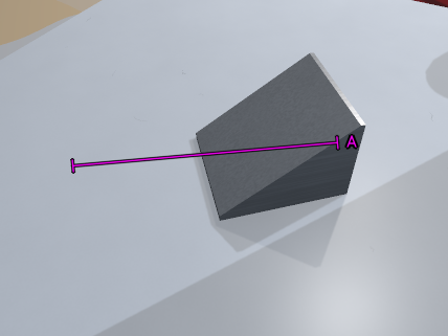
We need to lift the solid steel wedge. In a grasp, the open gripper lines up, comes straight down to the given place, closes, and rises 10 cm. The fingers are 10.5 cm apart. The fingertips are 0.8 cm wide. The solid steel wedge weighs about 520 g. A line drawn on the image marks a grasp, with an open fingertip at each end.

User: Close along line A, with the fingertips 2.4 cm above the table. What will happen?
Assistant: A finger hits the solid steel wedge on the way in.
